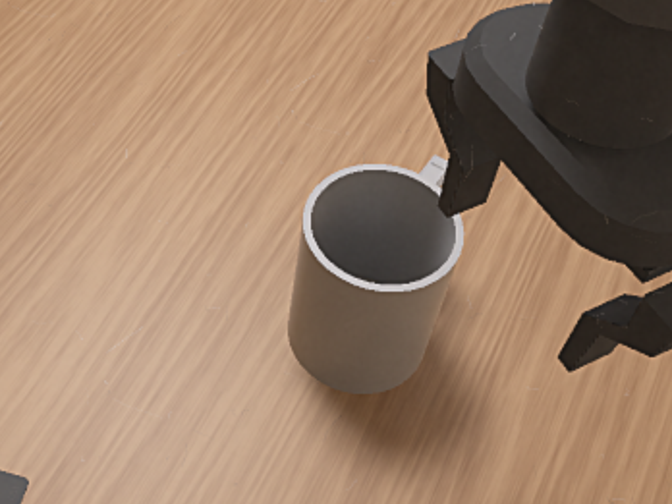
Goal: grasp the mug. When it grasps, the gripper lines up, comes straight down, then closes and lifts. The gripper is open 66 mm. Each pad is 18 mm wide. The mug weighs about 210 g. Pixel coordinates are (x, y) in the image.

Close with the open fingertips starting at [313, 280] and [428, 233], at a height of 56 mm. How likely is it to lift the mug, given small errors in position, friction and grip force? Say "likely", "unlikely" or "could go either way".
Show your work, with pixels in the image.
Way in: a finger hits the mug at [310, 220].
Answer: unlikely
